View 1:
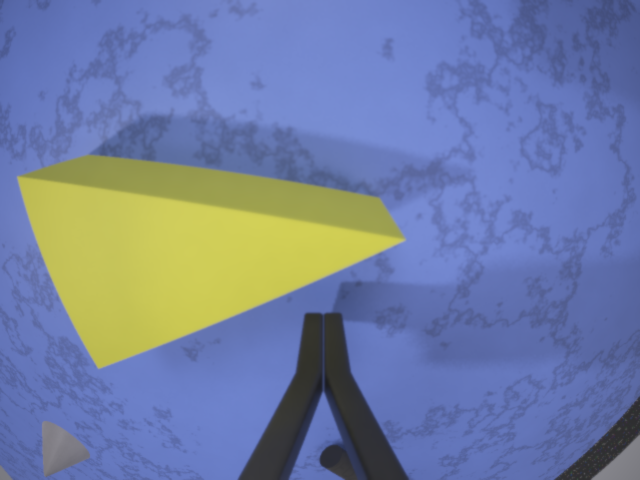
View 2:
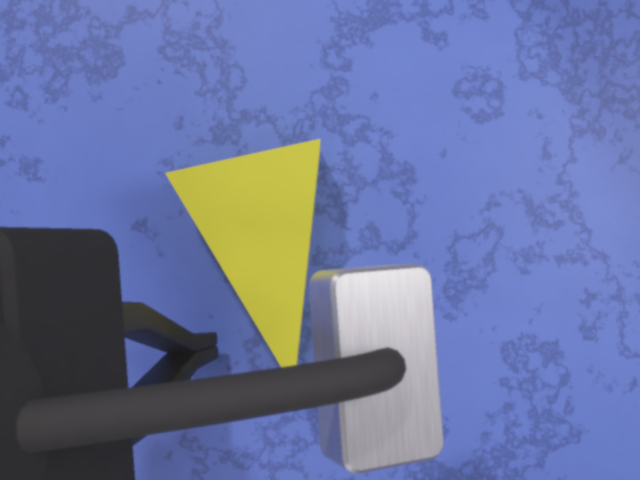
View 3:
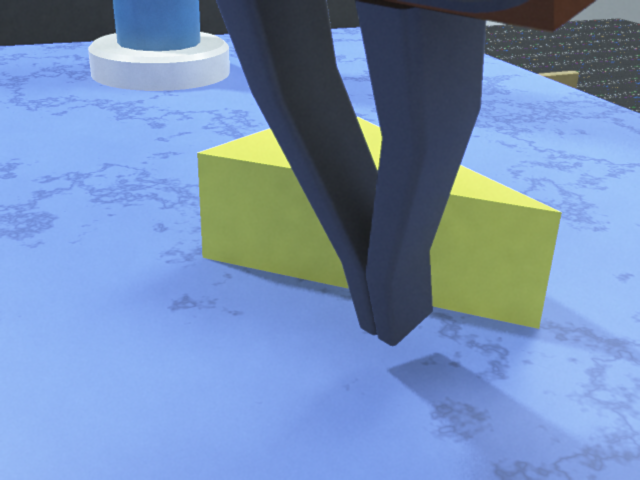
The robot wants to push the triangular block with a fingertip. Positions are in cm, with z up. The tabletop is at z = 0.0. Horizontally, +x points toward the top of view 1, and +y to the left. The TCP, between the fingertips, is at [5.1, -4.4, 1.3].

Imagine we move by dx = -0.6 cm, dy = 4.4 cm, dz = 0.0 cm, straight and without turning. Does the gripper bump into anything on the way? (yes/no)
no
